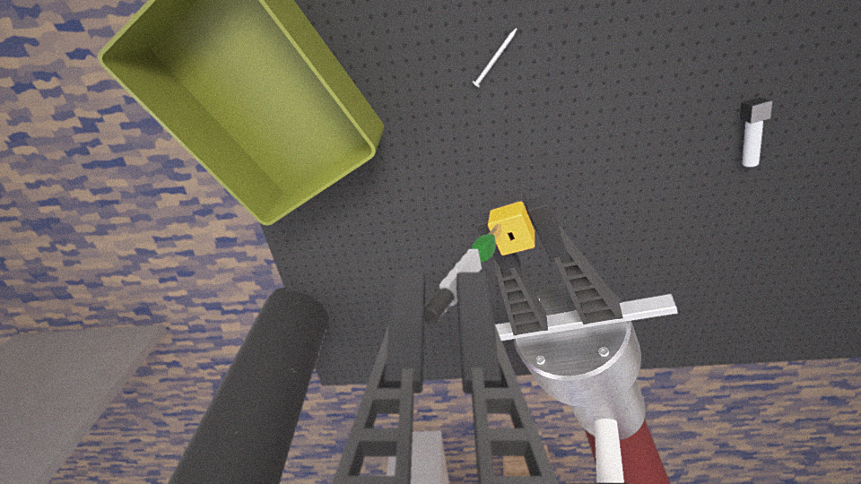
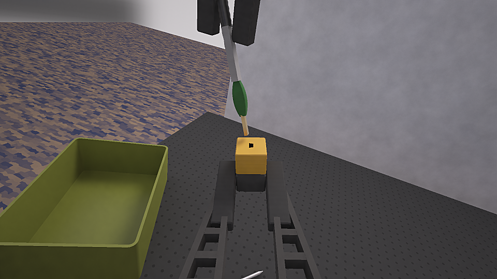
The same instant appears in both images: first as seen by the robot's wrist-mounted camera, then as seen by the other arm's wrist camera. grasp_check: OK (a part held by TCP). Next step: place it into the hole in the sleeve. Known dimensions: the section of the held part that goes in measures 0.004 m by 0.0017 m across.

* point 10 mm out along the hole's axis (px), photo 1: (510, 250)
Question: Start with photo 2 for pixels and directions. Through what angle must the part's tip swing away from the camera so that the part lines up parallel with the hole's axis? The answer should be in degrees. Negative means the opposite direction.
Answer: 13
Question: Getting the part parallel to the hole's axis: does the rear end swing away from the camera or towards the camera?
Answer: towards
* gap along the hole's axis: 2.4 mm
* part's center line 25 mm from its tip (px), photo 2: (237, 86)
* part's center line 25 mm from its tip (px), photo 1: (478, 255)
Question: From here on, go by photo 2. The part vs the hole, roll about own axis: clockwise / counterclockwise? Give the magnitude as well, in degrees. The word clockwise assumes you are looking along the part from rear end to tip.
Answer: Hard to tell from this view: somewhere between 29° clockwise and 0°. I'd look again from closer, or from another side.
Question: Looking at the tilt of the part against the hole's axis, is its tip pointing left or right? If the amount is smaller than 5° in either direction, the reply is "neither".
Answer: right
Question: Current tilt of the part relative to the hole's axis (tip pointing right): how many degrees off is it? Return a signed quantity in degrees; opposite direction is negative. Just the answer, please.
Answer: 10
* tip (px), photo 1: (499, 227)
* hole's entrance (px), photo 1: (511, 236)
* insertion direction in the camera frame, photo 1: [0.21, -0.56, 0.80]
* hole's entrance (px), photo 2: (251, 145)
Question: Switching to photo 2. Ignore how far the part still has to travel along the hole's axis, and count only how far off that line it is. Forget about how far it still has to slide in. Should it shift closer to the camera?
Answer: Yes
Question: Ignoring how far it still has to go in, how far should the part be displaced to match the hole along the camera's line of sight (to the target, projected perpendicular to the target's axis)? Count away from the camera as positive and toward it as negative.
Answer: -7.0 mm
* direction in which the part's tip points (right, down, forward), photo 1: [0.45, -0.42, 0.79]
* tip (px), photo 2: (246, 134)
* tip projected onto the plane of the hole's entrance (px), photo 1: (500, 224)
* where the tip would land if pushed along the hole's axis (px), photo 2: (246, 138)
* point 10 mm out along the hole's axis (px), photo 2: (251, 127)
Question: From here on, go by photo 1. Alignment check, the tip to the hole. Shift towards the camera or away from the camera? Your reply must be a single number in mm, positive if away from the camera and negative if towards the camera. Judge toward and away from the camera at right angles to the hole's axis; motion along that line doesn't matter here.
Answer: 5.3
